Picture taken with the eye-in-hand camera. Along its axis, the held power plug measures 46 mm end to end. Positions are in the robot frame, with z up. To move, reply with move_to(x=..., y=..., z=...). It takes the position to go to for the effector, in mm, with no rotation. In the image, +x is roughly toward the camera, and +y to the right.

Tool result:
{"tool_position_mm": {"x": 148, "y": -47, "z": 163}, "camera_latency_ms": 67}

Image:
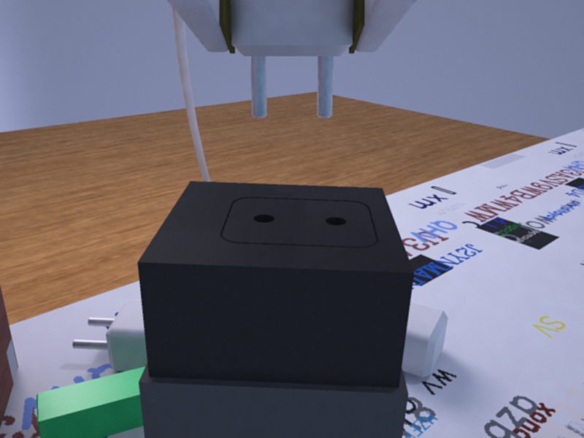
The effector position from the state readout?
{"x": 148, "y": -47, "z": 163}

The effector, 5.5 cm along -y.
move_to(x=148, y=-102, z=163)

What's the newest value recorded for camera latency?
67 ms

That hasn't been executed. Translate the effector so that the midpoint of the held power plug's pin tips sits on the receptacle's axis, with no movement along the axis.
move_to(x=173, y=-43, z=163)
